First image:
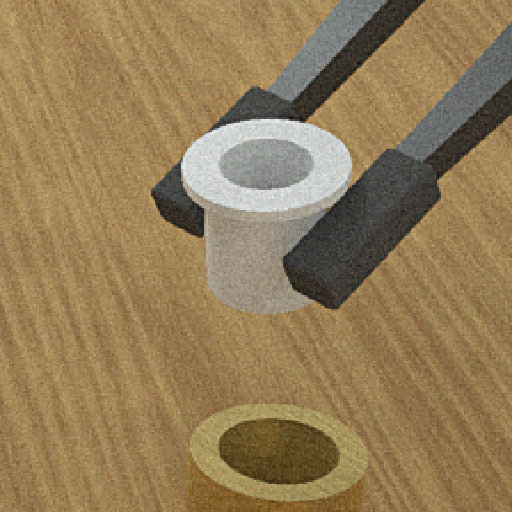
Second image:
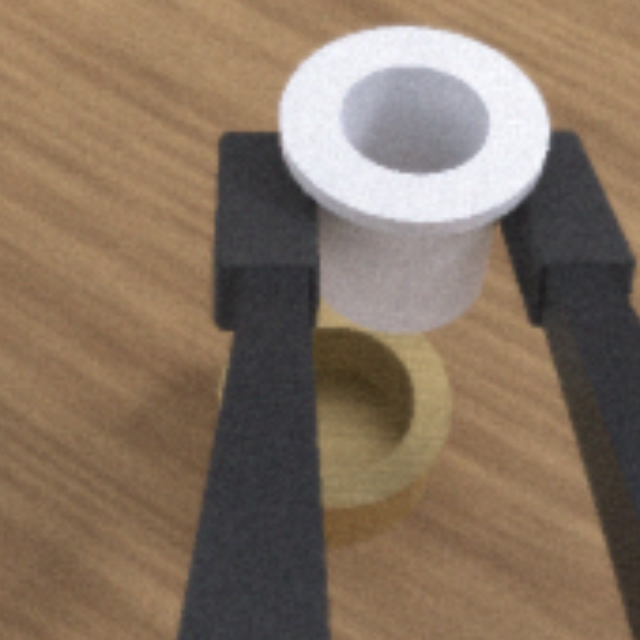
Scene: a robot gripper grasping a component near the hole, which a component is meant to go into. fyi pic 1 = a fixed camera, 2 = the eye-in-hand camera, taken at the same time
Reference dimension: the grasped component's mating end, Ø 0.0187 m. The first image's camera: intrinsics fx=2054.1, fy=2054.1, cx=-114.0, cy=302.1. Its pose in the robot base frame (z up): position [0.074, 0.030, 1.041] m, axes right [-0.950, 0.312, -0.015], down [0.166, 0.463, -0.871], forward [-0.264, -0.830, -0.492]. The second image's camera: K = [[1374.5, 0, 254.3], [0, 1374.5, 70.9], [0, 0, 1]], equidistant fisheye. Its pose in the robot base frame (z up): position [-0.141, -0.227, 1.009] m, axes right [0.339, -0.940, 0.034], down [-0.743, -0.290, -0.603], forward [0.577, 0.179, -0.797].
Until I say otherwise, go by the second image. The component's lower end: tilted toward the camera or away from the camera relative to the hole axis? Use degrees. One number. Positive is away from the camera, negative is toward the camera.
-8.3
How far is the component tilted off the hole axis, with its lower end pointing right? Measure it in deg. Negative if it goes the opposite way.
4.1
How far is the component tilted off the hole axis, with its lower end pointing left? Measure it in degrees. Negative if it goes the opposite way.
-4.1
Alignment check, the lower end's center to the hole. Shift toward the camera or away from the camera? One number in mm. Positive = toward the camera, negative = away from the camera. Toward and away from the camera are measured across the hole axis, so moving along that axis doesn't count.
2.8
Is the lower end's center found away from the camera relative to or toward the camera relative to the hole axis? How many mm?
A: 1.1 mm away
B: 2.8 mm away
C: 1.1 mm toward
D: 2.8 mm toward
B
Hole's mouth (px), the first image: (278, 450)
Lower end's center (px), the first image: (267, 277)
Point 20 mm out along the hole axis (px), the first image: (288, 345)
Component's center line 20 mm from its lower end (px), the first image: (266, 171)
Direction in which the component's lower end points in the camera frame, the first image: [0.12, 0.80, 0.59]
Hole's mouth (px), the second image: (335, 397)
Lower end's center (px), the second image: (397, 260)
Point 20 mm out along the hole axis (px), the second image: (351, 325)
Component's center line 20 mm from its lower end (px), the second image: (413, 128)
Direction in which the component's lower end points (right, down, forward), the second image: [0.00, 0.72, 0.69]
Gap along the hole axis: 31.4 mm
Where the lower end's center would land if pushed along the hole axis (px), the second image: (366, 383)
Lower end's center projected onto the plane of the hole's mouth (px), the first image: (252, 444)
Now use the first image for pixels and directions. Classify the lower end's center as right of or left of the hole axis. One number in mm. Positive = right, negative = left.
-4.2
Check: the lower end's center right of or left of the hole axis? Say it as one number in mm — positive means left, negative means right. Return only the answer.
4.2
